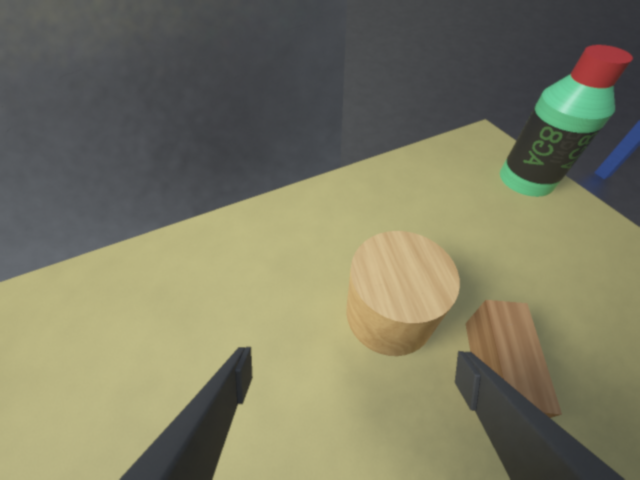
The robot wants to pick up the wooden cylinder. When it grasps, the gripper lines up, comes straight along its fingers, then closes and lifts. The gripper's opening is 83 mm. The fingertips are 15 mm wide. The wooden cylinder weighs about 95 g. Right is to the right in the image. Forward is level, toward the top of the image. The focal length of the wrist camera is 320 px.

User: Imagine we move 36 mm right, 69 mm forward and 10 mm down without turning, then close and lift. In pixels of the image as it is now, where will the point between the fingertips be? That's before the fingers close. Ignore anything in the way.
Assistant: (407, 242)

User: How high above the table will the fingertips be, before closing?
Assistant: 67 mm

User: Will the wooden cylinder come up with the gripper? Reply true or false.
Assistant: false

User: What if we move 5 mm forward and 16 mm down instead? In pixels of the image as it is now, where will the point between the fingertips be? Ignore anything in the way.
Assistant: (350, 362)

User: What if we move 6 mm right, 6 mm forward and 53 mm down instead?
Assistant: (358, 382)
